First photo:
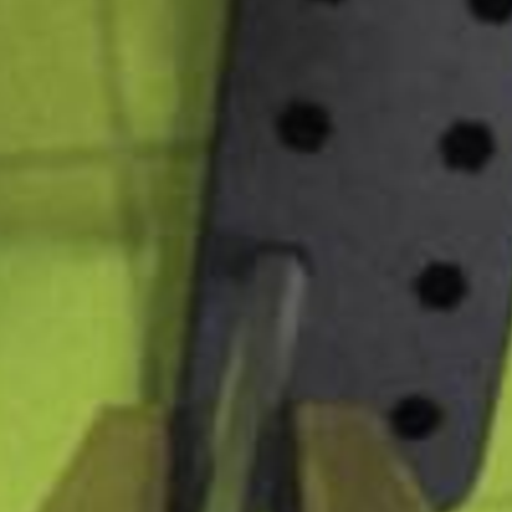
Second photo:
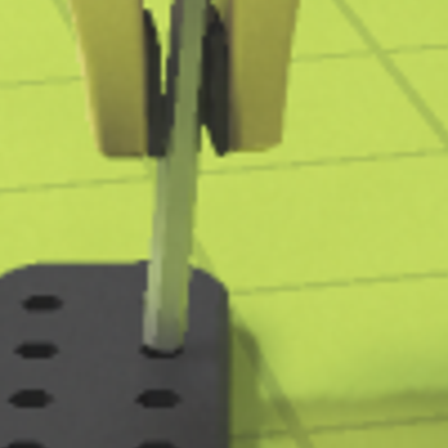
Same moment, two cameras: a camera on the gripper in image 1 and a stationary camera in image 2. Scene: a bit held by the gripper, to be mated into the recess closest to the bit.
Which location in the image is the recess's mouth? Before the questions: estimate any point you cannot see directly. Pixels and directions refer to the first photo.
[281, 269]
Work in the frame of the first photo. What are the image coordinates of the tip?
[279, 271]
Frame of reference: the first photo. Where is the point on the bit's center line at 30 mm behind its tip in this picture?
[237, 465]
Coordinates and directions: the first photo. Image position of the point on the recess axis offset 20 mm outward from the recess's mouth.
[288, 371]
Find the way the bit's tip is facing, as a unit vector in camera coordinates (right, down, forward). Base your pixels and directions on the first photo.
[0.13, -0.43, 0.89]
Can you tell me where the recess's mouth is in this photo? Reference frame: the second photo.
[161, 349]
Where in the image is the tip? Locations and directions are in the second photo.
[162, 346]
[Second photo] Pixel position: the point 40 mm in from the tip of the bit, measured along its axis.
[190, 29]
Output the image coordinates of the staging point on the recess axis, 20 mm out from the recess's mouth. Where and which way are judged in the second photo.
[154, 197]
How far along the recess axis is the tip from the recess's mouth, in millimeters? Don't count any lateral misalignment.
0 mm
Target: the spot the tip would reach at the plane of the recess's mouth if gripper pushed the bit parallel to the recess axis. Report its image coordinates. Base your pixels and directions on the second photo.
[162, 349]
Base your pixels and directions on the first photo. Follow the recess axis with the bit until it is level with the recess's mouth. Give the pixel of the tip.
[279, 269]
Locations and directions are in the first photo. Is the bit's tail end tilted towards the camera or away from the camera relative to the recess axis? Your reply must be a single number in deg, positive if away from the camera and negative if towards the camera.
5
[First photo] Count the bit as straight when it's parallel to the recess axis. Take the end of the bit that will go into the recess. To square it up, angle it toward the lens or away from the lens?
Away from the lens
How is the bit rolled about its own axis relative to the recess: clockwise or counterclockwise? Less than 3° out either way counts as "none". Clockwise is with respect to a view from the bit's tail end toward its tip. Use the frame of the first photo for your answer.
counterclockwise
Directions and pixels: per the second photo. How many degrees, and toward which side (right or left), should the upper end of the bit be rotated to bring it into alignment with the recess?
7° to the left
